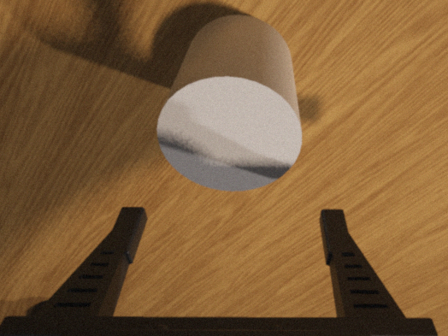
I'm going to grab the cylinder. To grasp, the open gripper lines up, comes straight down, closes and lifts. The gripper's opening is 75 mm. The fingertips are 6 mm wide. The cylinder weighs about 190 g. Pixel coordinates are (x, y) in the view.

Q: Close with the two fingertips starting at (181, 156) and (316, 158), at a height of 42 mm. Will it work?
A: No.
